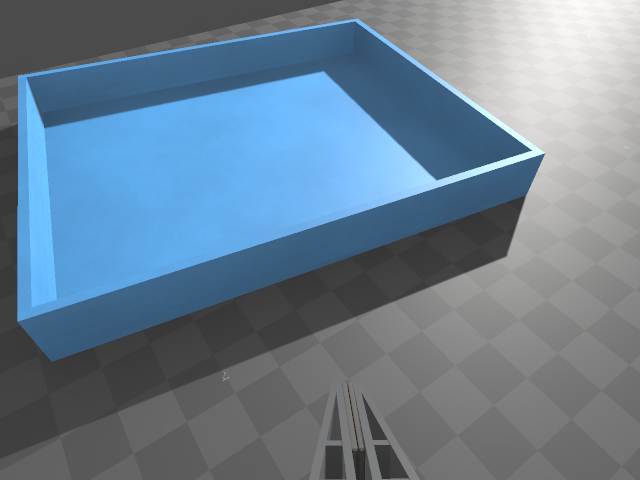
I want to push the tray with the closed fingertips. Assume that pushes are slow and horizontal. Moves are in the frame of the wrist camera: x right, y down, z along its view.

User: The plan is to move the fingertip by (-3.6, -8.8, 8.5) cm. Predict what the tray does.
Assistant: It slides along with almost no turn.

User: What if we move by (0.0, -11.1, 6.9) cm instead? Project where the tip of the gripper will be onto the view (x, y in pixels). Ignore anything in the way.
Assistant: (337, 99)

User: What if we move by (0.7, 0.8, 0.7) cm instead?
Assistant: (367, 420)

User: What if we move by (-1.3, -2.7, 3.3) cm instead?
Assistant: (306, 297)

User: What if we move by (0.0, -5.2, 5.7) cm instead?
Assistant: (338, 230)

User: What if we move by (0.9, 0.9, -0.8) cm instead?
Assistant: (381, 448)
